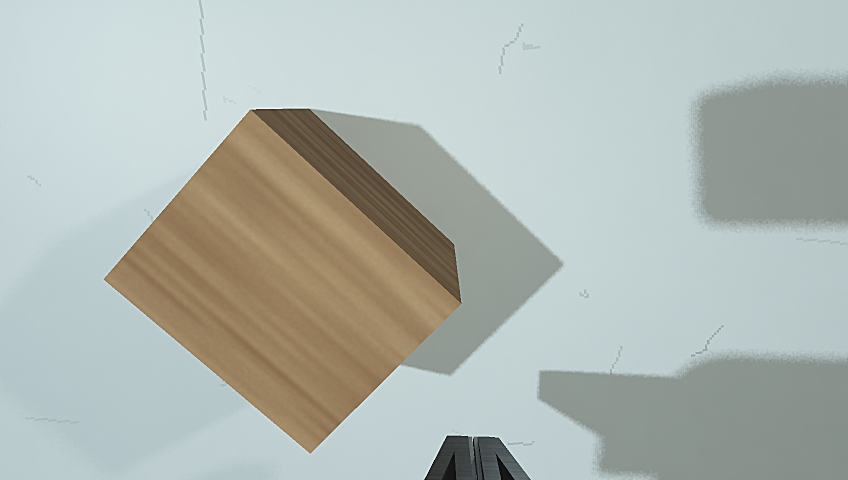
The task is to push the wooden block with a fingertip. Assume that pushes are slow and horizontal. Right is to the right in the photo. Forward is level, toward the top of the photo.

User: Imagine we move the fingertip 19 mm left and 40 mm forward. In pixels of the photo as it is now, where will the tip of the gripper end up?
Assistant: (367, 251)

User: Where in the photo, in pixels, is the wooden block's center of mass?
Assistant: (309, 258)

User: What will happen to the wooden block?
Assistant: It slides, and turns counterclockwise by about 30° (seen from above).

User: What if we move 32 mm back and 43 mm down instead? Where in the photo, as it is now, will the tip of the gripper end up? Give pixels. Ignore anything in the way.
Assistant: (461, 476)

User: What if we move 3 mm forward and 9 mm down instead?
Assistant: (469, 417)

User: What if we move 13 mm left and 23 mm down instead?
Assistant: (408, 399)
